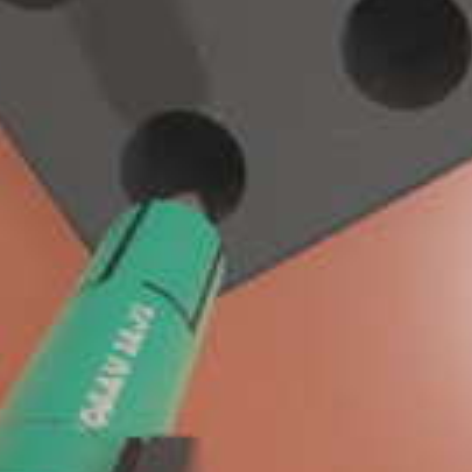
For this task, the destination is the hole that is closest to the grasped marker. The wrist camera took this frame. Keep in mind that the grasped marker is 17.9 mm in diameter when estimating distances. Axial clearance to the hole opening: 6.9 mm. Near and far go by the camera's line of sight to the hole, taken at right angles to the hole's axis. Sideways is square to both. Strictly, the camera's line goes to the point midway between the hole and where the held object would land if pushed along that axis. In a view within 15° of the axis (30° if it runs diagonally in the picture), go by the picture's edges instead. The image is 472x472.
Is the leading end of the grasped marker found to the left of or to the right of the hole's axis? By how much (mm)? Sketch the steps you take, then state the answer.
Leading end at [193, 194], hole at [183, 172]
Gap along the axis ≈ 6.9 mm
Pushed straight in, it lands at [200, 182]
Its miss has a component of 20.0 px right
Scale that way ≈ 5.83 px/mm
Offset = 20.0 / 5.83 = 3.4 mm
Answer: right, 3.4 mm

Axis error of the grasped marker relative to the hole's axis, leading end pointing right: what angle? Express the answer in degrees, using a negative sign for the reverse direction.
-1

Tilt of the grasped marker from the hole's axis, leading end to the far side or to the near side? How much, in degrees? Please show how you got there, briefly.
If it were straight, the grasped marker would be seen about 21° from end-on
It's seen about 19° from end-on
Its tail end leans 21 - 19 = 2° to the near side, so its leading end points to the far side
Answer: far side, 2 degrees
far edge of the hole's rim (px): [153, 223]
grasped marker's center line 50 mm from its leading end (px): [143, 301]
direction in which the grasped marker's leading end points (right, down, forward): [-0.03, -0.36, 0.93]
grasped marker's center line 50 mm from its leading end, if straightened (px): [130, 308]
